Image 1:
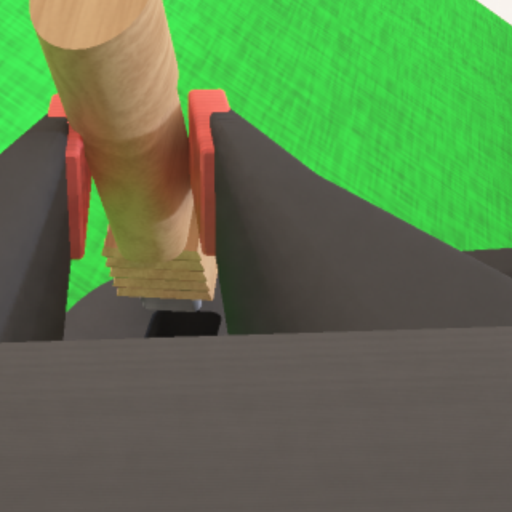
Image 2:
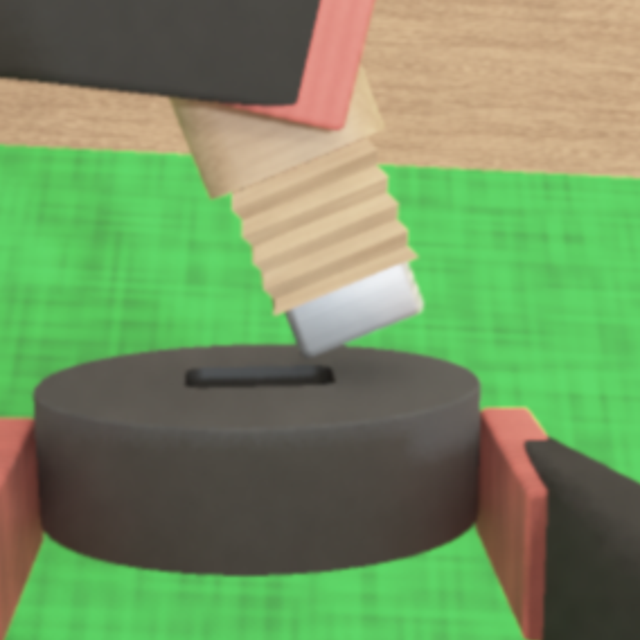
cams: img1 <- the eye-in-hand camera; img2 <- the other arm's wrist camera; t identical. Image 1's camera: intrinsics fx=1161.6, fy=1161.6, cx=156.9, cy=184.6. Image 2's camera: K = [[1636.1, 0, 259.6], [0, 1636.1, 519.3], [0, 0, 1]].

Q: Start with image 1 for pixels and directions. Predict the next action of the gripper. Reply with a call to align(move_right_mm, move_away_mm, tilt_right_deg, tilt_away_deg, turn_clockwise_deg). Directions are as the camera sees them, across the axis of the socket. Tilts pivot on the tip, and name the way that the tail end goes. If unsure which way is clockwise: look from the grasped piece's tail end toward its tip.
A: align(-0.9, -12.6, 6, 20, 0)
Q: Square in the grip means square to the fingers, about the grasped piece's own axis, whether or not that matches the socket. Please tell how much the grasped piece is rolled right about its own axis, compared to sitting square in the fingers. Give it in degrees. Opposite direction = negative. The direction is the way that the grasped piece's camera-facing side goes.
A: -12
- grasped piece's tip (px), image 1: (177, 276)
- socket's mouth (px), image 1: (179, 340)
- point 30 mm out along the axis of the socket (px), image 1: (164, 200)
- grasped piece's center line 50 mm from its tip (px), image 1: (125, 99)
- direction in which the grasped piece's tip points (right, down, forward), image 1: [0.18, 0.60, 0.78]
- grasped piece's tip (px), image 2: (361, 329)
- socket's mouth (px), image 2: (259, 376)
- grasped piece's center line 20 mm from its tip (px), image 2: (299, 172)
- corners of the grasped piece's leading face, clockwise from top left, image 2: (302, 345), (414, 300), (423, 311), (305, 359)
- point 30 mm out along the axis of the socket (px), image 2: (254, 118)
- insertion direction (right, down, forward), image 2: [0.02, 0.96, 0.27]
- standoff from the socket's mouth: 5.0 mm
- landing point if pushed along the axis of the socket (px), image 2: (361, 370)
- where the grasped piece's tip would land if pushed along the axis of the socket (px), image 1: (180, 297)
